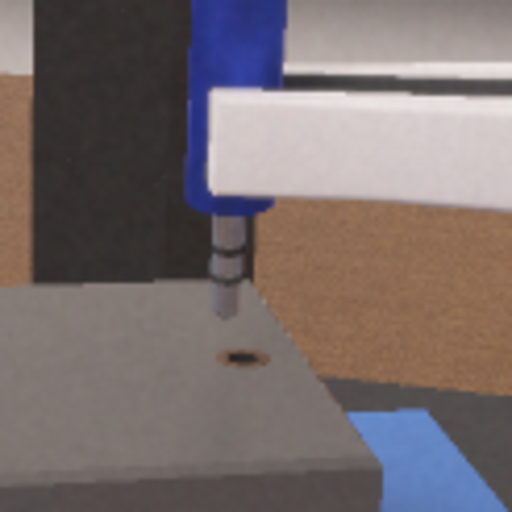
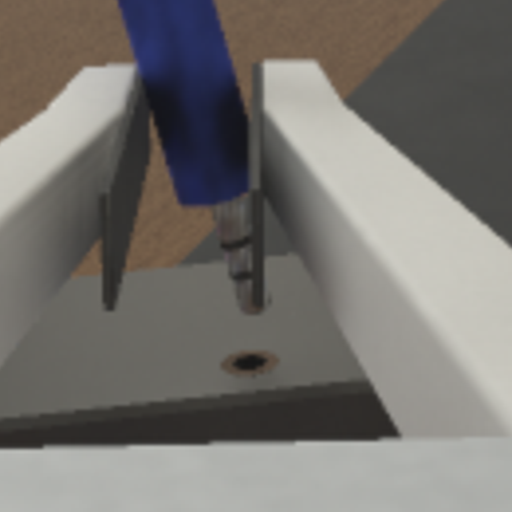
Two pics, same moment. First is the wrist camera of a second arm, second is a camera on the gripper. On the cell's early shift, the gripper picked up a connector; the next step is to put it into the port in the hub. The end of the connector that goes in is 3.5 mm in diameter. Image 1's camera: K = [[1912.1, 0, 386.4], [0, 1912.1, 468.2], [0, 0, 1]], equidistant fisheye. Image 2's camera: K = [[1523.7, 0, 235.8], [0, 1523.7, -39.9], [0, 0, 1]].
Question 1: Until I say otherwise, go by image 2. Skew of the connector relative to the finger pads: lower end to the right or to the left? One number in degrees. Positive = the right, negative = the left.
14

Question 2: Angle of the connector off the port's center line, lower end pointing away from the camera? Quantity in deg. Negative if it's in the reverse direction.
-2

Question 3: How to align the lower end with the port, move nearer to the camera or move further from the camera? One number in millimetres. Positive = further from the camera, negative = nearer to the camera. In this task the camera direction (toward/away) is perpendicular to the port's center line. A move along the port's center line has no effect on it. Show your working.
Image 2: lower end at [257, 310], port at [249, 362]
Image 1: lower end at [225, 312], port at [243, 358]
Let g be the gap along the axis, d the offset away from image 2's camera, and s the offset to the right in image 2
s ≈ 1.3 mm
In image 2 it looks 5.3 mm out along the axis: 0.91 g + 0.42 d = 5.3
In image 1 it looks -2.2 mm across the axis (right is positive): -0.98 d - 0.18 s = -2.2
Solving: g = 4.9 mm, d = 2.0 mm
So: -2.0

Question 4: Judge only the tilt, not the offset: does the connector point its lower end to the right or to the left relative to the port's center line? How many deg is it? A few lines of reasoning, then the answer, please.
Lower end at [257, 310]
30 mm back along its center line: [179, 46]
If it were straight, that would be at [233, 38]
The difference has a component of 54.4 px to the left
At about 9.61 px/mm, that's 54.4 / 9.61 = 5.7 mm
Its tail end leans asin(5.7 / 30) = 11° that way, so its lower end points to the right
So: Right, 11 degrees
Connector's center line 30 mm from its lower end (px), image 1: [237, 57]
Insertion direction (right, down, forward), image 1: [-0.06, 0.92, 0.38]
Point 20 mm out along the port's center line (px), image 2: [233, 183]
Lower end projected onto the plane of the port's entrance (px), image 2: [261, 353]
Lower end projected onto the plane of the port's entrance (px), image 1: [223, 355]

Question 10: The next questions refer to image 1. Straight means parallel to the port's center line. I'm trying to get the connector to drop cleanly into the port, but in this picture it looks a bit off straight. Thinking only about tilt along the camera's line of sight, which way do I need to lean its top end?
Away from the camera

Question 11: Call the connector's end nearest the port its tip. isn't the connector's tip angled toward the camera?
no
